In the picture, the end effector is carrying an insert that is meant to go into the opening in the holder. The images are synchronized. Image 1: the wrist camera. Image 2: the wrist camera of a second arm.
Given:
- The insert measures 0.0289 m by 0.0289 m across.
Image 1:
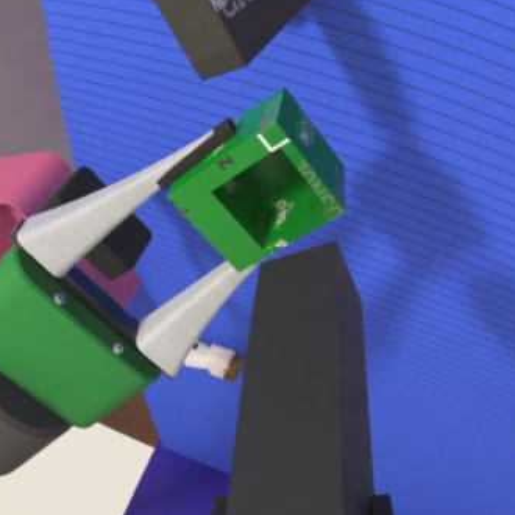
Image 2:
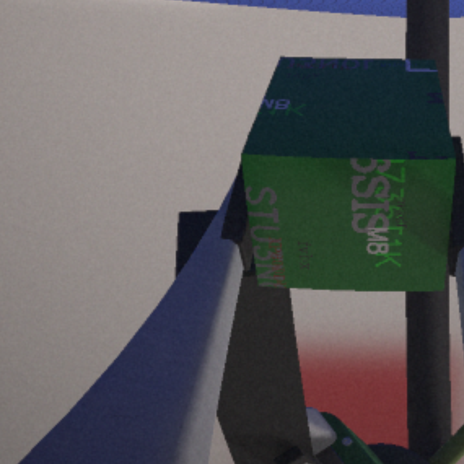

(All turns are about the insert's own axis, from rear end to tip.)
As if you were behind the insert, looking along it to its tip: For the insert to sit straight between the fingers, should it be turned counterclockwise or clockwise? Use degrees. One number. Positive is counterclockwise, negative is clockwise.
-20
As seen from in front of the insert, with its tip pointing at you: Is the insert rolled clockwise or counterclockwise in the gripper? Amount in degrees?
20 degrees clockwise
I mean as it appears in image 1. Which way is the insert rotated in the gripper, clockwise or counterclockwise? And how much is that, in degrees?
20 degrees counterclockwise
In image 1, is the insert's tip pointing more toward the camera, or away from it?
away
